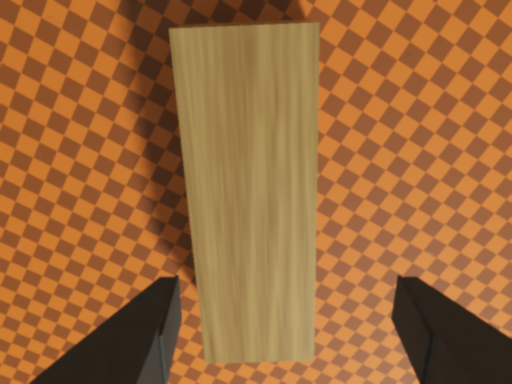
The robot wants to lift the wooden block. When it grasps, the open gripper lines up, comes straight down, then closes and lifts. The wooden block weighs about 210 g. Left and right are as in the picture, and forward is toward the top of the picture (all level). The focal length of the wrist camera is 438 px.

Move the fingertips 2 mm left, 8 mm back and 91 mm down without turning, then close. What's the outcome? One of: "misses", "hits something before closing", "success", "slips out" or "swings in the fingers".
hits something before closing

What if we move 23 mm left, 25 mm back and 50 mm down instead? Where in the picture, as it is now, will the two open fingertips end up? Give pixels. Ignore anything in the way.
(149, 274) and (298, 274)

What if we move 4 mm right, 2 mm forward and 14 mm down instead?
(199, 266) and (394, 266)

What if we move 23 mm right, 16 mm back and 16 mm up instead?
(259, 379) and (486, 379)

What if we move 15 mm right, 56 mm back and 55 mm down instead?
(240, 325) and (376, 325)
